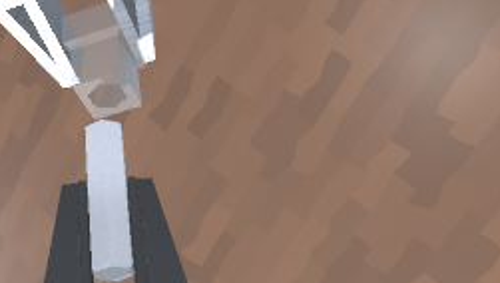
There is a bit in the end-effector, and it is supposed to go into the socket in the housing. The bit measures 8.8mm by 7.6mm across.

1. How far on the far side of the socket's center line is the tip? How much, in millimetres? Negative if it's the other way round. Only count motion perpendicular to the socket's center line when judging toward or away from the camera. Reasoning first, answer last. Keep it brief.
Tip at (103, 128), socket at (107, 96)
Gap along the axis ≈ 12.5 mm
Pushed straight in, it lands at (100, 84)
Its miss has a component of 11.9 px closer to the camera
Scale that way ≈ 2.84 px/mm
Offset = 11.9 / 2.84 = 4.2 mm
Answer: -4.2
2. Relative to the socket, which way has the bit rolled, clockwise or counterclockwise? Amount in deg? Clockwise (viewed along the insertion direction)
clockwise, 15 degrees
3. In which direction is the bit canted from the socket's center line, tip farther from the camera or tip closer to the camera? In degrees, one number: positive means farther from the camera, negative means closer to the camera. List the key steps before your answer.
If it were straight, the bit would be seen about 53° from end-on
It's seen about 57° from end-on
Its back end leans 57 - 53 = 4° farther from the camera, so its tip points closer to the camera
Answer: -4
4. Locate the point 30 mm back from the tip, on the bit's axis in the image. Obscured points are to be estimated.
(112, 264)
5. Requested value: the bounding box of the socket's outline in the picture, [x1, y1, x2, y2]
[88, 84, 126, 107]
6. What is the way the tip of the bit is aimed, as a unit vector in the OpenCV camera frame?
[-0.06, -0.78, 0.63]
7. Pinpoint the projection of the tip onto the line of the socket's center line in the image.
(110, 139)
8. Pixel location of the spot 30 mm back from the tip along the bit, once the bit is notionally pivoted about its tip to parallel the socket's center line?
(112, 258)
